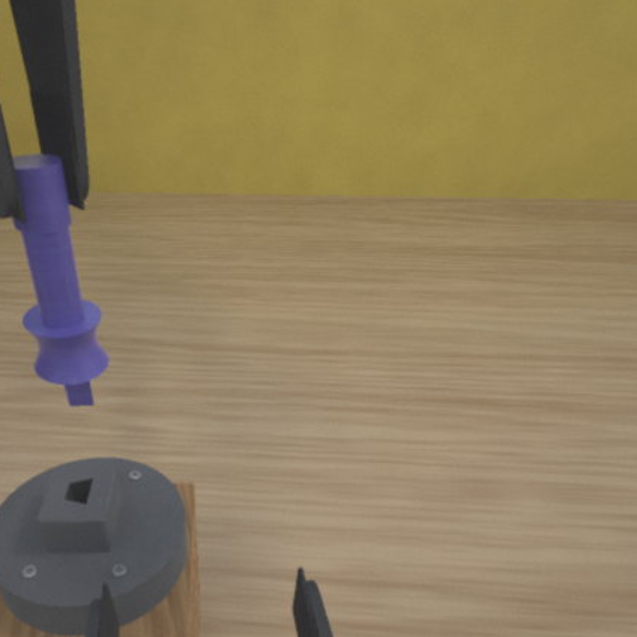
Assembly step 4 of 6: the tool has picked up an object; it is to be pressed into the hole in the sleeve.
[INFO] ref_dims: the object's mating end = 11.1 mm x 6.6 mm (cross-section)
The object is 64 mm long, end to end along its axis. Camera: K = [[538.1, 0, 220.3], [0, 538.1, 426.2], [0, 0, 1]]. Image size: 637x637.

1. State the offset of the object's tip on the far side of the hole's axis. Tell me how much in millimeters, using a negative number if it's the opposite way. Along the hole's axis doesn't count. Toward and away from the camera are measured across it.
7
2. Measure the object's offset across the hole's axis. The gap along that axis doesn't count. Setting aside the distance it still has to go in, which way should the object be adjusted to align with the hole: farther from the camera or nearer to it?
Nearer
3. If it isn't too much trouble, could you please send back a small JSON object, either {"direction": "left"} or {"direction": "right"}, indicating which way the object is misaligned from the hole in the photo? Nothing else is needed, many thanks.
{"direction": "right"}
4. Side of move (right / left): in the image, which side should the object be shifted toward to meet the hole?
Left
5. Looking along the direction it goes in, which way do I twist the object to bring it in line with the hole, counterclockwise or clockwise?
Twist it 22° clockwise.
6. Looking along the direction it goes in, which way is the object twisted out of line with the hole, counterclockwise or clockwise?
It's twisted 22° counterclockwise out of line.
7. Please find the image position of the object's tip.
(79, 398)
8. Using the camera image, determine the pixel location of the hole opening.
(78, 490)
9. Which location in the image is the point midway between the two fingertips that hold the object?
(38, 208)
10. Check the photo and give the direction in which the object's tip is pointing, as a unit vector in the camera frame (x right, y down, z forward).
[0.01, 0.79, 0.61]
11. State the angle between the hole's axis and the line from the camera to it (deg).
48 degrees
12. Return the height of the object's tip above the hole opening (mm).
29 mm
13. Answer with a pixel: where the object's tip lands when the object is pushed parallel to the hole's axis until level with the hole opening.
(94, 471)
